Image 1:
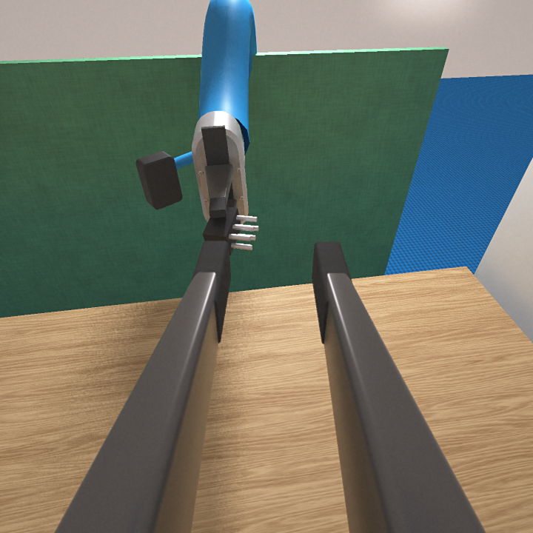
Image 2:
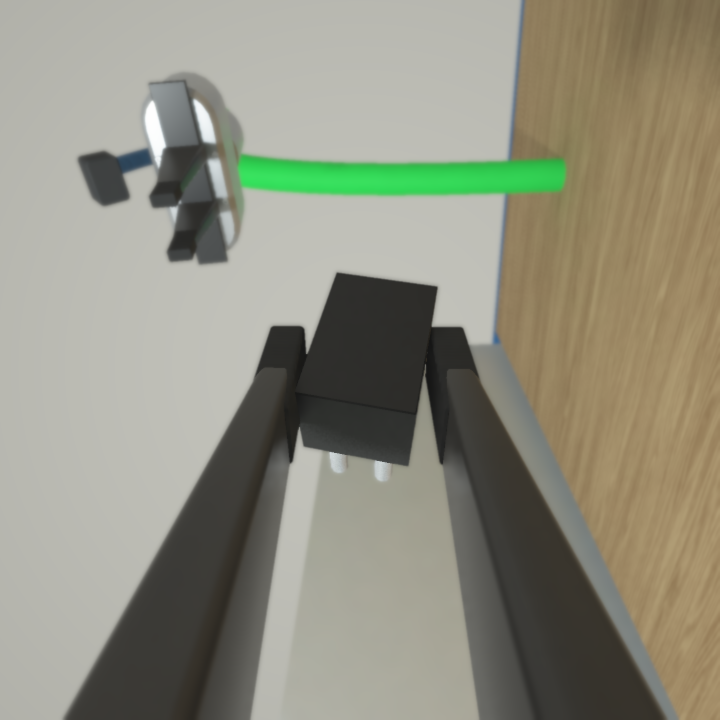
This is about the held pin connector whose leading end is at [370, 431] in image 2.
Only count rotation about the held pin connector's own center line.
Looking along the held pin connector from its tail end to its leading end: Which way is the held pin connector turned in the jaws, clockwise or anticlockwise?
clockwise
